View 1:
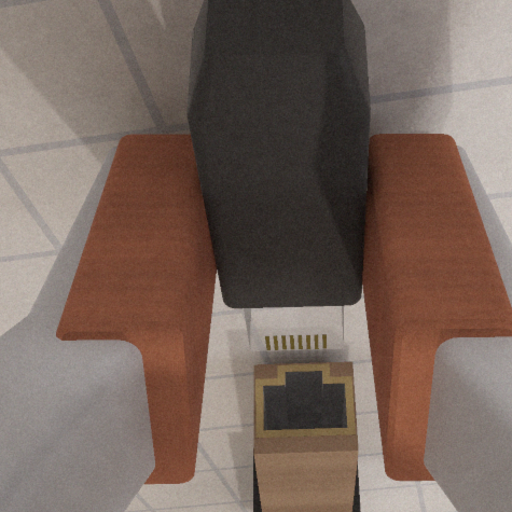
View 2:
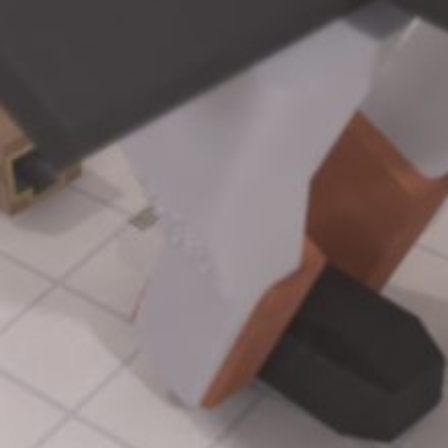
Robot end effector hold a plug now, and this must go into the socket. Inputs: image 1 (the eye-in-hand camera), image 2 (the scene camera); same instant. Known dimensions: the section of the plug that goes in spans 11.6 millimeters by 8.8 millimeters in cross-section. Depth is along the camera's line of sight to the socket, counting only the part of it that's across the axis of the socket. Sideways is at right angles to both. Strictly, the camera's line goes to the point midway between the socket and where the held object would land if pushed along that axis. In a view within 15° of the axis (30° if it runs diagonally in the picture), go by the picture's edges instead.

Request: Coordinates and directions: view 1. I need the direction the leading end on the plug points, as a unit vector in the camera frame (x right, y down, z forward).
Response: [0.02, 0.53, 0.85]
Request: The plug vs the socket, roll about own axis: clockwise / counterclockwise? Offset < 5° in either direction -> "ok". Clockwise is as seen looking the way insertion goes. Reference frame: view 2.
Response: ok
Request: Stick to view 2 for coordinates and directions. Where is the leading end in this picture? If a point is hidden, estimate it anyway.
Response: (144, 224)
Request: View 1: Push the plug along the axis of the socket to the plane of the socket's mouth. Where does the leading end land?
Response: (299, 406)
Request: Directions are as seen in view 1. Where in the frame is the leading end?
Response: (296, 328)
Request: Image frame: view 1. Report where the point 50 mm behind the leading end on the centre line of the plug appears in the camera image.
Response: (275, 20)
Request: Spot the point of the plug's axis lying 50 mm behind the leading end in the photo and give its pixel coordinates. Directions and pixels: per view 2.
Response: (412, 397)
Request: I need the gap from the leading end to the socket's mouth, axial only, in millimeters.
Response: 23 mm
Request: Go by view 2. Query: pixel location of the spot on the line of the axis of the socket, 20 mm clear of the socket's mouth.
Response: (125, 217)
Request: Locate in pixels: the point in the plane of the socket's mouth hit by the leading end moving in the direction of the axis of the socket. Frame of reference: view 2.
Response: (47, 159)
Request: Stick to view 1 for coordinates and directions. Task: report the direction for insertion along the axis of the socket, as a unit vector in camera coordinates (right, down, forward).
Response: [0.00, 0.53, 0.85]
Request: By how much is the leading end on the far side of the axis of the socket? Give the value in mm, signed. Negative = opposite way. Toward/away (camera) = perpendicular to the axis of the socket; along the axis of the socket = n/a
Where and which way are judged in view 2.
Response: 1
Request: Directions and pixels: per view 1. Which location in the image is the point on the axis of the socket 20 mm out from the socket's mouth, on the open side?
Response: (303, 340)
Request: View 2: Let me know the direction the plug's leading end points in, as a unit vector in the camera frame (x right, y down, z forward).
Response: [-0.62, -0.42, 0.66]
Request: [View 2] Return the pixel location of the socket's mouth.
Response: (43, 161)
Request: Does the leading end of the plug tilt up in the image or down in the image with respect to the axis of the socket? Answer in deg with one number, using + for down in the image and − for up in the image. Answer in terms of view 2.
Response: 0.9
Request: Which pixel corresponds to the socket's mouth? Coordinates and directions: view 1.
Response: (304, 406)
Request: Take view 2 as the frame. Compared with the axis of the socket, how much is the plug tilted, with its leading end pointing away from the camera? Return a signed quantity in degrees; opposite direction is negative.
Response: -0.7
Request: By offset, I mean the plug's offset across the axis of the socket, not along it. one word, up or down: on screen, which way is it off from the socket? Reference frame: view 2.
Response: up
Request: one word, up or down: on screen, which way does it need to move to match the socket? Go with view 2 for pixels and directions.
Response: down
